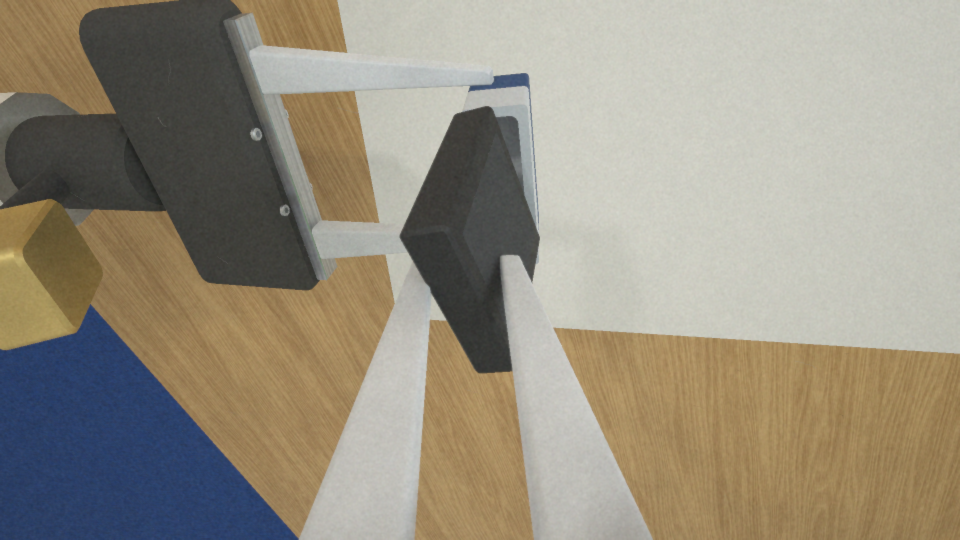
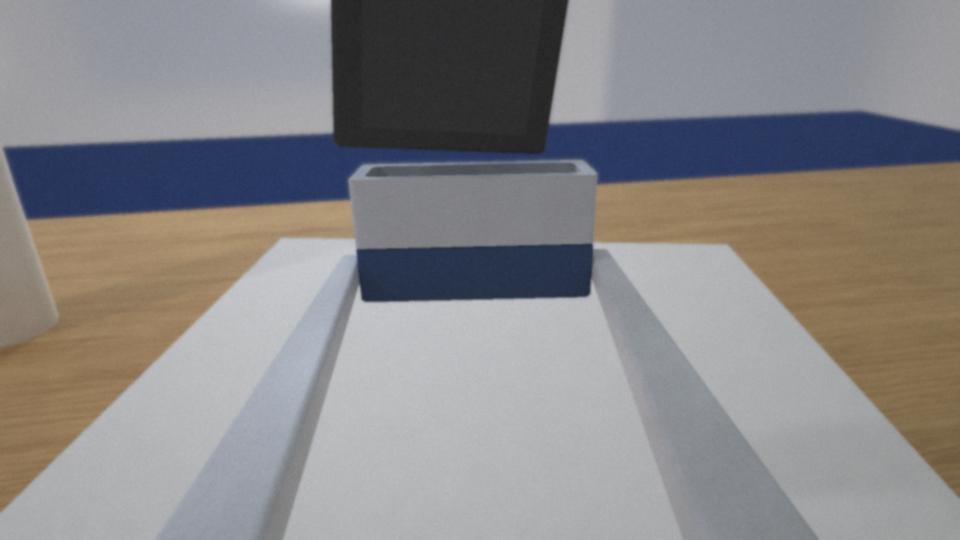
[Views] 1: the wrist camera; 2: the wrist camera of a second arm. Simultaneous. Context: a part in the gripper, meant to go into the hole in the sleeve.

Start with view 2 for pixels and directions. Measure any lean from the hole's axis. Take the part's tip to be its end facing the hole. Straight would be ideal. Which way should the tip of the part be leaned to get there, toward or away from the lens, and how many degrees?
Toward the lens, 7°

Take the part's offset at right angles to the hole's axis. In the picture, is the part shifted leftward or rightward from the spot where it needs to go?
It's shifted leftward.

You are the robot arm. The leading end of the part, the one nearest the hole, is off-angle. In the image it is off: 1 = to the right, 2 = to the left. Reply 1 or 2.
2

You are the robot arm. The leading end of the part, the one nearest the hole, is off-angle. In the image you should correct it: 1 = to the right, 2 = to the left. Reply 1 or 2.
1
